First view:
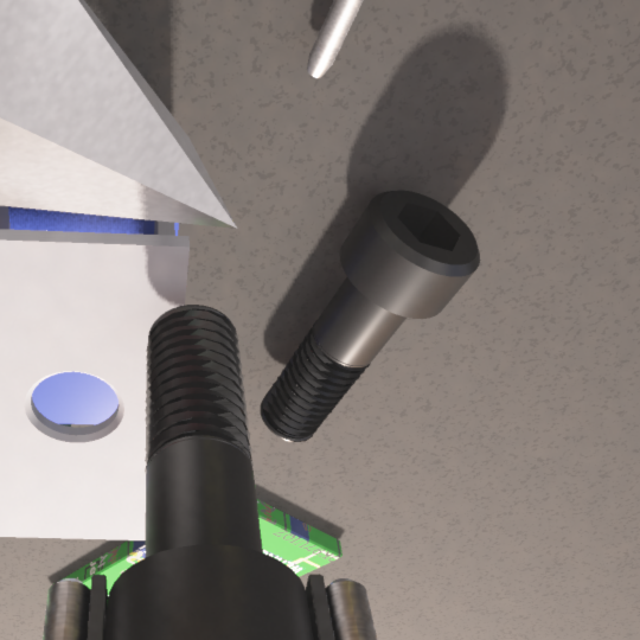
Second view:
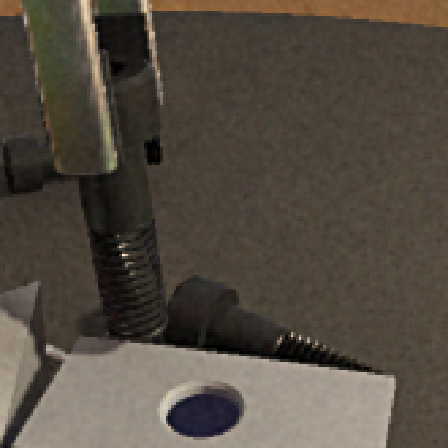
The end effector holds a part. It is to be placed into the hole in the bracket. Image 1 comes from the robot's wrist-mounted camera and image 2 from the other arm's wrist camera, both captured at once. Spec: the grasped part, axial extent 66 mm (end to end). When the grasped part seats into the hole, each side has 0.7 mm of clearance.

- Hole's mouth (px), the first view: (74, 408)
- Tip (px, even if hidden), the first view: (192, 338)
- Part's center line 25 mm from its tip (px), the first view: (197, 443)
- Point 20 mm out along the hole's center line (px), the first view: (66, 487)
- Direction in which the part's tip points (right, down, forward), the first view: [0.00, -0.65, 0.76]
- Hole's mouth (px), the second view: (202, 407)
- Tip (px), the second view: (136, 324)
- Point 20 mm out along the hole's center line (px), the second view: (195, 337)
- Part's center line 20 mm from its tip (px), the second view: (125, 256)
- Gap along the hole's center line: 4.9 mm
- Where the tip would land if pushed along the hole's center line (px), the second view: (138, 339)
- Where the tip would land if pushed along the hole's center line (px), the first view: (191, 321)
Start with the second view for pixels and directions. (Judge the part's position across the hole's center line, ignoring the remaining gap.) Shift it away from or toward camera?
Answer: Toward
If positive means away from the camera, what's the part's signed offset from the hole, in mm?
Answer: +28.2 mm
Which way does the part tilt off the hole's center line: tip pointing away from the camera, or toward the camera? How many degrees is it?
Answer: 0.0°
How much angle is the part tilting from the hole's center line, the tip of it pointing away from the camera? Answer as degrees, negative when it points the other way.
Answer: 0.0
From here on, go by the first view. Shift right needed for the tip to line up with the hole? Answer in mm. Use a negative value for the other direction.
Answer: -21.2
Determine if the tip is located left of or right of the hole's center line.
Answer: Right
